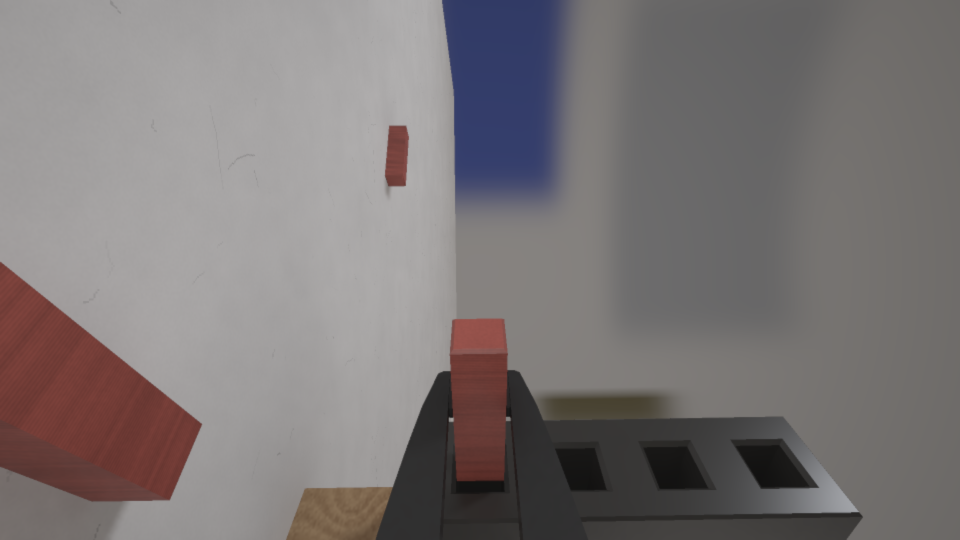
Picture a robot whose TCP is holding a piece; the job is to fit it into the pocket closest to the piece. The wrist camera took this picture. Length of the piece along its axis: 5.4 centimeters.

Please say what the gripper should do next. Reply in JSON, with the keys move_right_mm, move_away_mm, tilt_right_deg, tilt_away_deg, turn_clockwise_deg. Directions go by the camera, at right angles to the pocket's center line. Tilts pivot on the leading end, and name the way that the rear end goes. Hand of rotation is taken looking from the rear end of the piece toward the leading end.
{"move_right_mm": -0.1, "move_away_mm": -0.2, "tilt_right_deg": 0, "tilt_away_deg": 0, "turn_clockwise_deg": 0}

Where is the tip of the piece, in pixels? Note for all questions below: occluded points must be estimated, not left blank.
(480, 461)

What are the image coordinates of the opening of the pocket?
(479, 467)

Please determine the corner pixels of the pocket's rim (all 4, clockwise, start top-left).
(457, 447), (502, 446), (504, 488), (455, 489)

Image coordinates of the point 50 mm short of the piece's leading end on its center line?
(478, 343)

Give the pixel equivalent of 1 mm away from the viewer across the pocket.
2.7

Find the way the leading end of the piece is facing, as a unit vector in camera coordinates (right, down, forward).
[0.01, 0.87, 0.49]

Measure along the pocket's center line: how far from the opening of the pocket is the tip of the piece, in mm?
2.5 mm

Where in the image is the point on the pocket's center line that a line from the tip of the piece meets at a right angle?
(479, 462)

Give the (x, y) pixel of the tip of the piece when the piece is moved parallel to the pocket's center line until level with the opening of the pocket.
(480, 466)

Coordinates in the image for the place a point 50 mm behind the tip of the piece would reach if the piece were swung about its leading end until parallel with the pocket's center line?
(478, 343)
